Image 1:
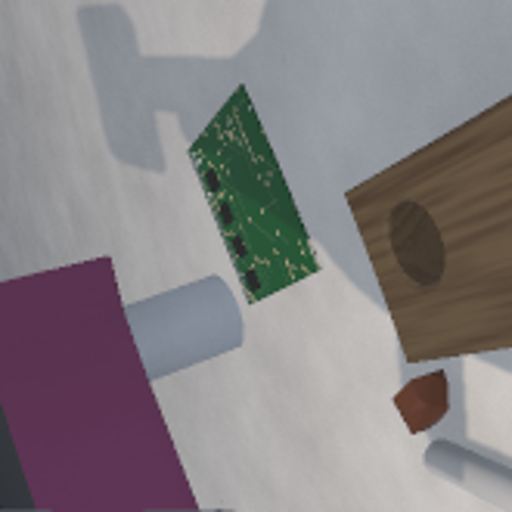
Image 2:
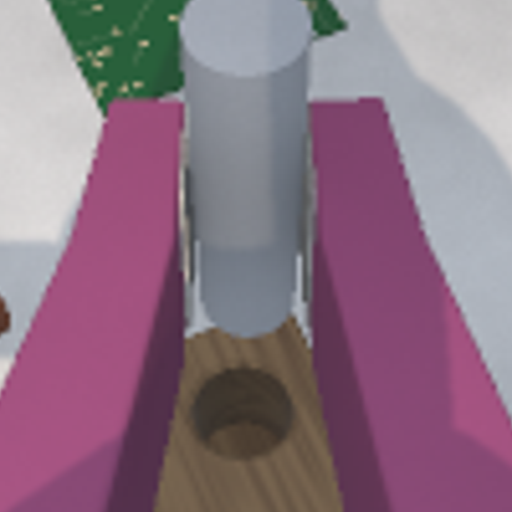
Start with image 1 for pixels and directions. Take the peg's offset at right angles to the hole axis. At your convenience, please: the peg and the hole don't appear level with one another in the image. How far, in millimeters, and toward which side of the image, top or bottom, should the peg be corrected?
Toward the bottom, 1.2 mm

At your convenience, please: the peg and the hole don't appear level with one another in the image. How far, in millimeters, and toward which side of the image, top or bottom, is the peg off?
Toward the top, 1.2 mm

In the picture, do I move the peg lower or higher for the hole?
Move it lower in the picture.
